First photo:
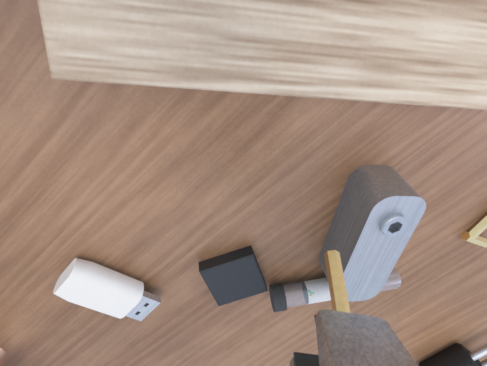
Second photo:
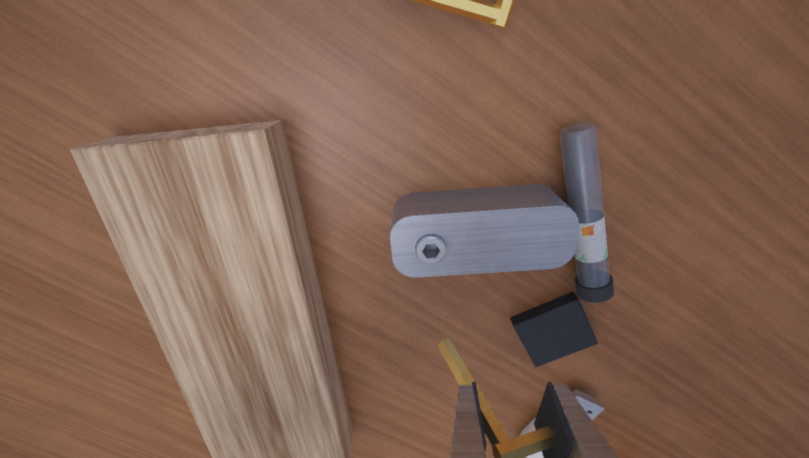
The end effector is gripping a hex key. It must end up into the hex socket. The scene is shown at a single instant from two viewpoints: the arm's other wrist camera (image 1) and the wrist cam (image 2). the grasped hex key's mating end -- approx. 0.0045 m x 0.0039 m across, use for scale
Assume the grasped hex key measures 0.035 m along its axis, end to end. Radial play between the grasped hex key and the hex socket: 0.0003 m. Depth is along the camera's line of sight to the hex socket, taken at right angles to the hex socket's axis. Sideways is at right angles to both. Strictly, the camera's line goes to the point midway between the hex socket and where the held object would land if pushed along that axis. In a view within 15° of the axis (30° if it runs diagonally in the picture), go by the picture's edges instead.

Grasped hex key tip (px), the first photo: (331, 252)
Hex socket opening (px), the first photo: (395, 227)
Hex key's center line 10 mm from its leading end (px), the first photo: (337, 285)
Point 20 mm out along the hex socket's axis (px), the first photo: (430, 274)
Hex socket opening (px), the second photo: (431, 251)
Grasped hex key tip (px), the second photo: (444, 343)
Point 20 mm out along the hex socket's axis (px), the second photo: (435, 291)
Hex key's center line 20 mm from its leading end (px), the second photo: (477, 401)
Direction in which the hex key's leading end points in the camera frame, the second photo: [-0.32, -0.47, 0.83]
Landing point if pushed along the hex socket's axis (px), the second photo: (442, 323)
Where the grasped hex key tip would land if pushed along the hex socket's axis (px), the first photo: (321, 232)

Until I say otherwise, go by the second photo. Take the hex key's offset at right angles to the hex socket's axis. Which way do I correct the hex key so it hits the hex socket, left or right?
left

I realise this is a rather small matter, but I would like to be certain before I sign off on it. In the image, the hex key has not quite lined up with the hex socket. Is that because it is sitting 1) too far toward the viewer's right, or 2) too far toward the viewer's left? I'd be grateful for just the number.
1

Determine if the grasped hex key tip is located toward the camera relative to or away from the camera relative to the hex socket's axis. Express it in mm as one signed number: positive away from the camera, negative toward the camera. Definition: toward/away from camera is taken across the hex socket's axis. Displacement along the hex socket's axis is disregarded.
26

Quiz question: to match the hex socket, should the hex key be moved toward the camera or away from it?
Toward it

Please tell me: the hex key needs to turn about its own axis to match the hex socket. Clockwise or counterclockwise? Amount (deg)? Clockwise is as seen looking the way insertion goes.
4.7° counterclockwise

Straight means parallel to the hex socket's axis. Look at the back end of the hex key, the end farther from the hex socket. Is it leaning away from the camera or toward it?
Away

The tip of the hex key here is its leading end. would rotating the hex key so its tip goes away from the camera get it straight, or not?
yes
